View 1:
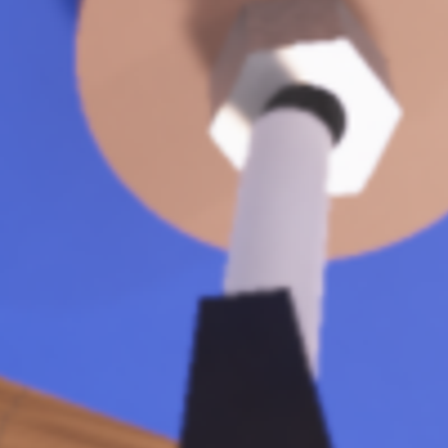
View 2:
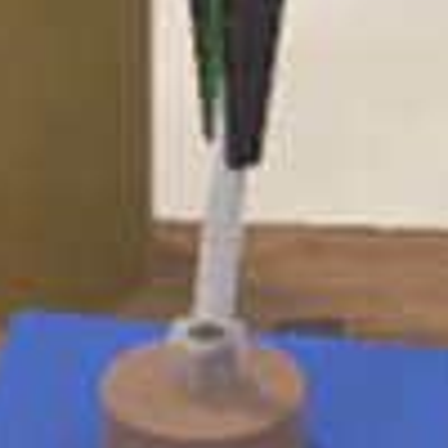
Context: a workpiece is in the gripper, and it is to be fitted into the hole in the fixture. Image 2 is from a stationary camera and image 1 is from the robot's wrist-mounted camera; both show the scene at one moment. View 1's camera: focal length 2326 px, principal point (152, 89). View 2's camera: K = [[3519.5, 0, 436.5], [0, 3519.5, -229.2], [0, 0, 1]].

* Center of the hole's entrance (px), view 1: (305, 122)
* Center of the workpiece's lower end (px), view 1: (288, 148)
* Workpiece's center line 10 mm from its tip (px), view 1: (280, 217)
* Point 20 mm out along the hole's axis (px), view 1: (325, 247)
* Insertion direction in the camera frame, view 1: [-0.01, -0.41, 0.91]
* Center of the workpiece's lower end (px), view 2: (213, 311)
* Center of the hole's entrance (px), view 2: (206, 332)
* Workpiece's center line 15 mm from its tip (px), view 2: (222, 233)
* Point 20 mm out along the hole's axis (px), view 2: (206, 232)
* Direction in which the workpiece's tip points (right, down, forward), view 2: [-0.12, 0.96, 0.27]
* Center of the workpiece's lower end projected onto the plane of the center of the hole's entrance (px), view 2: (213, 330)
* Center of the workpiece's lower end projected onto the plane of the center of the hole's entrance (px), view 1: (285, 125)
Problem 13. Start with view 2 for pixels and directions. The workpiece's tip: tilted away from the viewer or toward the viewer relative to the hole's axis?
Toward
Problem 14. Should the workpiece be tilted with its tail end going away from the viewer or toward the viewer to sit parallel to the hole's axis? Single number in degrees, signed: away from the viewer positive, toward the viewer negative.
-5
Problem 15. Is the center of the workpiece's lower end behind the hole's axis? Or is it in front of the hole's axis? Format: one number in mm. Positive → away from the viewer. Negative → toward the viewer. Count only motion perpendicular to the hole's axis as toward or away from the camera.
1
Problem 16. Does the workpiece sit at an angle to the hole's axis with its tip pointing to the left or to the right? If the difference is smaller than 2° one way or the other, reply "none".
Left
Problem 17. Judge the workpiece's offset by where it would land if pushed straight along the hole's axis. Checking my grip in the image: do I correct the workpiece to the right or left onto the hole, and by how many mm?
Left, 1 mm
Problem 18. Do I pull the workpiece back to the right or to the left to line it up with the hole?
left
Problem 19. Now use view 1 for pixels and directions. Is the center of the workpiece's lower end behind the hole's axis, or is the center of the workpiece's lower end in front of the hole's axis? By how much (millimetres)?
0 mm
